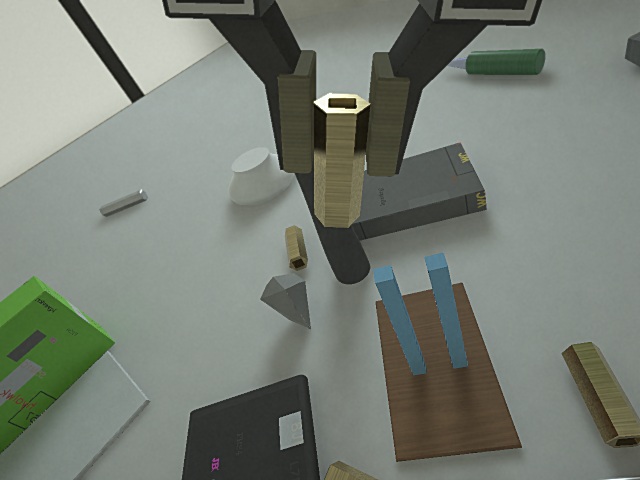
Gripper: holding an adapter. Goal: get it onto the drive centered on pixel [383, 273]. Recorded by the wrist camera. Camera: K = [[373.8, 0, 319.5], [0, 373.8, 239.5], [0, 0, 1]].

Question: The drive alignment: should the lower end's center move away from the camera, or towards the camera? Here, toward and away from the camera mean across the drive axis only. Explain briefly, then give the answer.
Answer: Lower end at [336, 215], drive at [383, 273]
Gap along the axis ≈ 29.1 mm
Pushed straight on, it lands at [364, 278]
Its miss has a component of 3.1 px away from the camera
Scale that way ≈ 2.2 px/mm
Offset = 3.1 / 2.2 = 1.4 mm
Answer: Towards
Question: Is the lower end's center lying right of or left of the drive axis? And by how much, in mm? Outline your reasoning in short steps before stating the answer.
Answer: Lower end at [336, 215], drive at [383, 273]
Gap along the axis ≈ 29.1 mm
Pushed straight on, it lands at [364, 278]
Its miss has a component of 19.1 px left
Scale that way ≈ 2.96 px/mm
Offset = 19.1 / 2.96 = 6.5 mm
Answer: Left, 6.5 mm
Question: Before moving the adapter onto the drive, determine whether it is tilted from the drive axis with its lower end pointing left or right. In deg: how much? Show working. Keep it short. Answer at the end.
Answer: Lower end at [336, 215]
30 mm back along its center line: [341, 115]
If it were straight, that would be at [297, 124]
The difference has a component of 44.5 px right
At about 4.2 px/mm, that's 44.5 / 4.2 = 10.6 mm
Its rear end leans asin(10.6 / 30) = 21° that way, so its lower end points left
Answer: Left, 21 deg
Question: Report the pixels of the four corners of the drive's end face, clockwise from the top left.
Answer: [373, 269], [391, 264], [393, 278], [374, 283]
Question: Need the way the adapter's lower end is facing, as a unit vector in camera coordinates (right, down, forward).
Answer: [-0.01, 0.75, 0.66]
